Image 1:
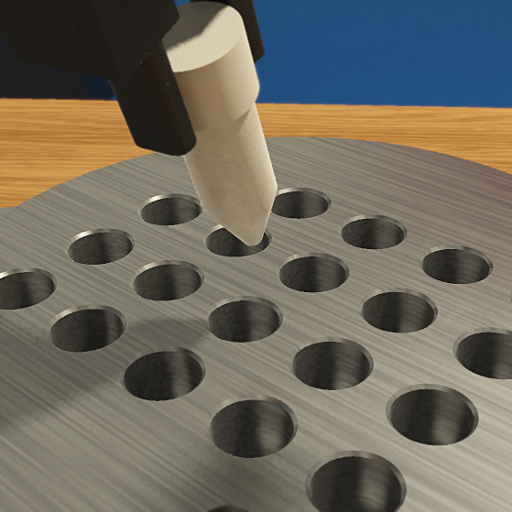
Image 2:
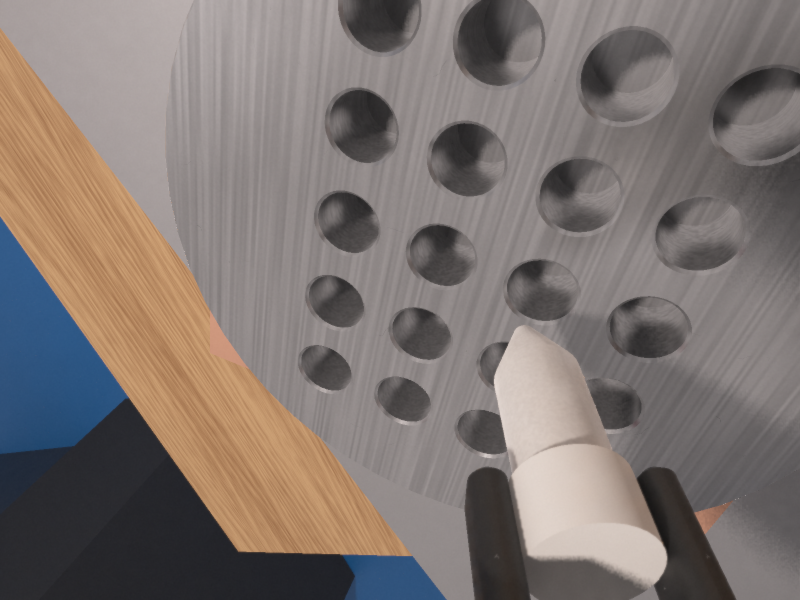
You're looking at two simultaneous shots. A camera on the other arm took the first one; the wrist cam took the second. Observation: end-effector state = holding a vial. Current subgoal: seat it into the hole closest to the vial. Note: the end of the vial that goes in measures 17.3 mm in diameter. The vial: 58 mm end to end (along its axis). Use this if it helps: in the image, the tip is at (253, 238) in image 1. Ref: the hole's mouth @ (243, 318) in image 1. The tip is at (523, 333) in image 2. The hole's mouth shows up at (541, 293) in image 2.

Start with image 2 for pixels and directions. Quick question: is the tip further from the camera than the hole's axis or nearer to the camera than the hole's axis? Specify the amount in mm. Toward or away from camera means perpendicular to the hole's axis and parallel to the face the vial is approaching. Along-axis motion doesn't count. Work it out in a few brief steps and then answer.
Image 2: tip at (523, 333), hole at (541, 293)
Image 1: tip at (253, 238), hole at (243, 318)
Let g be the gap along the axis, d the offset away from image 2's camera, and s the offset to the right in image 2
s ≈ -1.0 mm
In image 2 it looks 9.6 mm out along the axis: 0.52 g + 0.85 d + 0.01 s = 9.6
In image 1 it looks 18.2 mm out along the axis: 0.81 g + 0.38 d - 0.44 s = 18.2
Solving: g = 23.3 mm, d = -3.0 mm
Answer: Nearer, 3.0 mm
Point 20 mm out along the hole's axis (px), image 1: (240, 249)
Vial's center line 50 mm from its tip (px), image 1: (198, 68)
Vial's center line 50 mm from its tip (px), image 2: (579, 524)
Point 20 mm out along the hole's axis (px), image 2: (527, 336)
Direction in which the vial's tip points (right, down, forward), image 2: [0.00, -0.55, 0.84]
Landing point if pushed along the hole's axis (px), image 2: (540, 281)
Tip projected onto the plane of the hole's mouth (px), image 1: (255, 320)

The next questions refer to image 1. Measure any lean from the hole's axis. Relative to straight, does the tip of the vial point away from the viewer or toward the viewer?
away

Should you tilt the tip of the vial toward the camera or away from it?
toward
